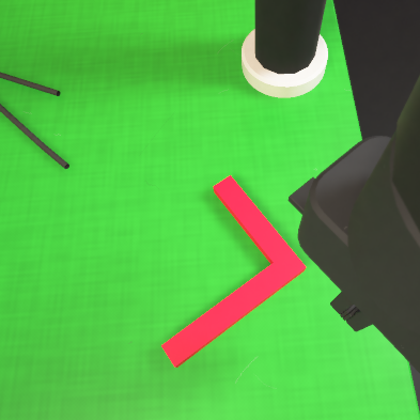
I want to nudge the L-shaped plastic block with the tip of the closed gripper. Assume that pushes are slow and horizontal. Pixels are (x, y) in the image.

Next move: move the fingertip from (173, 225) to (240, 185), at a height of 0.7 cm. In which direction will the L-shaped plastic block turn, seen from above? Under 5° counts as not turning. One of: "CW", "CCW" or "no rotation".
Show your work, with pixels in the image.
In the image, it goes mostly right.
The center of mass is at (242, 269).
The push's line passes above the center of mass.
Pushing right, above the center of mass, turns it clockwise.
Answer: CW
